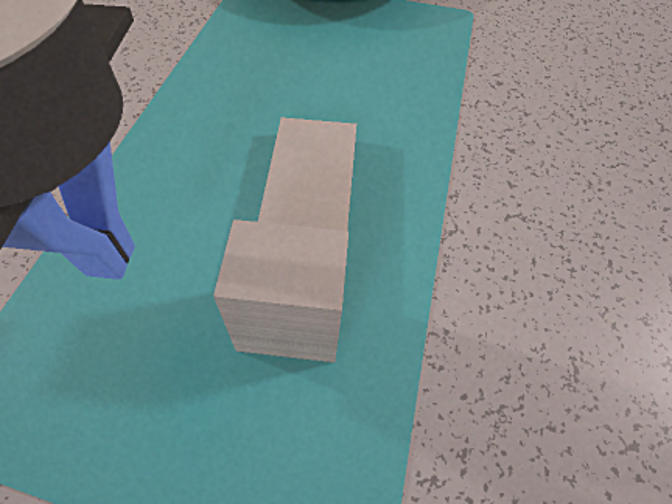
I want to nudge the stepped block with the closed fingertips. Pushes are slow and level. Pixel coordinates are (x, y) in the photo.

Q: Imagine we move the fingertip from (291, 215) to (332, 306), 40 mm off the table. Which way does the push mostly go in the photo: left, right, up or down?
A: down

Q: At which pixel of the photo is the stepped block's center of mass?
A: (297, 246)

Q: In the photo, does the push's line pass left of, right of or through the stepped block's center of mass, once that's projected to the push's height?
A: Through it

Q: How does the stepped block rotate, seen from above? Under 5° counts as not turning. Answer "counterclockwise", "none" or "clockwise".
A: none
